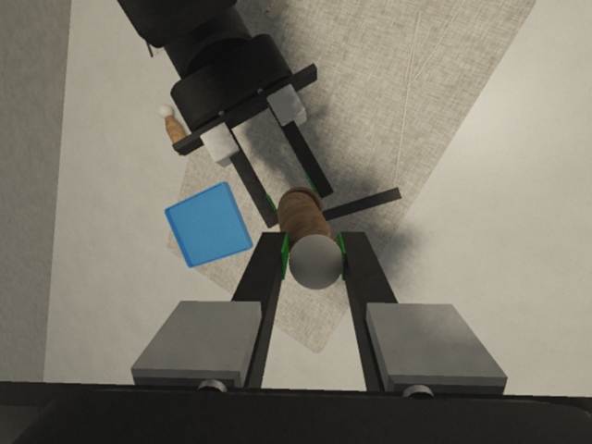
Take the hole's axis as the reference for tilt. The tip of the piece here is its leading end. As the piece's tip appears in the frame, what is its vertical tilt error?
Tip tilted up

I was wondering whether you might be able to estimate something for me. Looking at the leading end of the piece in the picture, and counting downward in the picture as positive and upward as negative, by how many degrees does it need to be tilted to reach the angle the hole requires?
+15°

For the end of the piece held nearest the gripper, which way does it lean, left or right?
right

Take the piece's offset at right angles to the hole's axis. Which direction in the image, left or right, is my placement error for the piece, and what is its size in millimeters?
Left, 2.3 mm

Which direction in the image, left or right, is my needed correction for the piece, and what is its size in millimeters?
Right, 2.3 mm

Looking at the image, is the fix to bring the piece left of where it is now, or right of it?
The fix is to bring it right.
